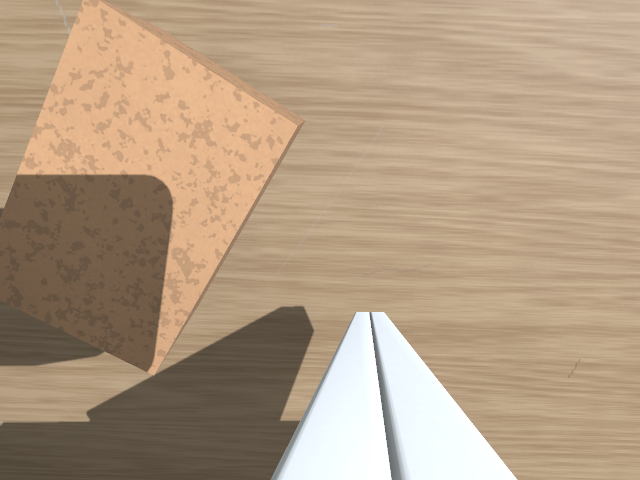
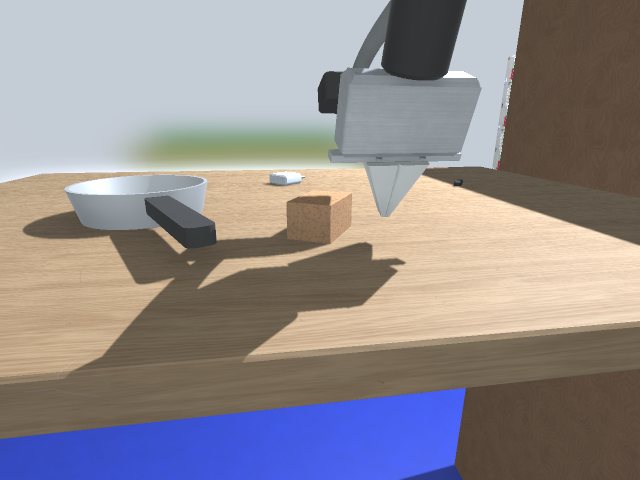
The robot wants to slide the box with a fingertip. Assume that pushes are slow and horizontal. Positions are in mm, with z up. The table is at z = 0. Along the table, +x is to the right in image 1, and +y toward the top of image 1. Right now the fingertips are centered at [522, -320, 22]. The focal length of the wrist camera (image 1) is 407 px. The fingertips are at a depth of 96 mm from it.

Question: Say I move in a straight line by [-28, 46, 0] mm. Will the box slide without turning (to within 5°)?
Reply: No
